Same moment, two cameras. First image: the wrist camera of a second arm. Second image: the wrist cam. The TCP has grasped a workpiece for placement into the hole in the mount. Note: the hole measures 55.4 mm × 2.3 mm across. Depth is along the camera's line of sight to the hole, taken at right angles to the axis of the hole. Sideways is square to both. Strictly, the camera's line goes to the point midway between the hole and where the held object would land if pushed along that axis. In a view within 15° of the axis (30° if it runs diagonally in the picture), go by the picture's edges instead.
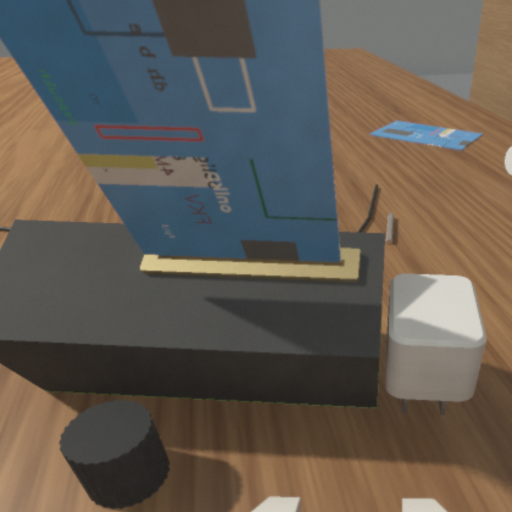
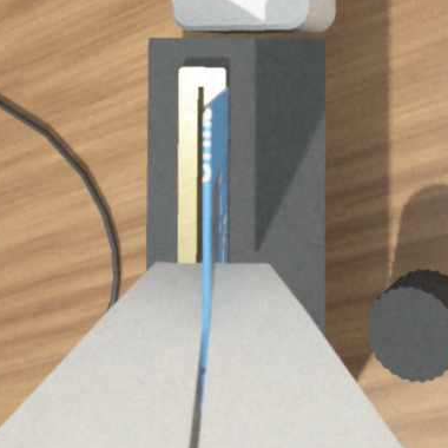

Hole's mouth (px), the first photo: [250, 259]
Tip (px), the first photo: [242, 257]
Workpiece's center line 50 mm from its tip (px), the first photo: [174, 77]
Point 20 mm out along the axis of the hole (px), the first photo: [233, 209]
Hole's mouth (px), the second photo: [201, 203]
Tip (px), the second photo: [225, 206]
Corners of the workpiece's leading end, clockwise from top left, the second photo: [224, 93], [228, 93], [227, 321], [223, 321]
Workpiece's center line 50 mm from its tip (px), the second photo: [217, 259]
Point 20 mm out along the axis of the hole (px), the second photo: [195, 218]
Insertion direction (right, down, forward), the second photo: [0.02, 0.04, 1.00]
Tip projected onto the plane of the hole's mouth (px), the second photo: [226, 200]
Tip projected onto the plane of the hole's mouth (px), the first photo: [249, 276]
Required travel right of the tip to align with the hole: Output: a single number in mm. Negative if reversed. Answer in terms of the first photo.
+2.0
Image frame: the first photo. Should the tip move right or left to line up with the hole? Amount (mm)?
Right, 2.0 mm
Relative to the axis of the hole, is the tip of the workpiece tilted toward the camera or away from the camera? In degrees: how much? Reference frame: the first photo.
0 deg
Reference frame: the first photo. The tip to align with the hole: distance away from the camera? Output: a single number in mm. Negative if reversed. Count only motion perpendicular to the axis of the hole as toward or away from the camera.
+5.7
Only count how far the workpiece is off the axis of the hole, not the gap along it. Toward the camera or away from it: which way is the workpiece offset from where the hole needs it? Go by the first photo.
Toward
